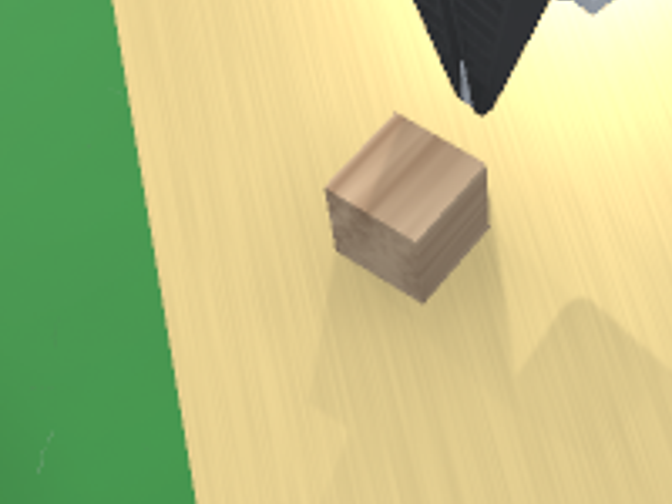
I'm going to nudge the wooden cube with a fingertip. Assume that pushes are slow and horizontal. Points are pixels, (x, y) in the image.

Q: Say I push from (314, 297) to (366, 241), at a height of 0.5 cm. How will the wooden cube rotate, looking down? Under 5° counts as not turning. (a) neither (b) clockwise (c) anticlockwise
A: b
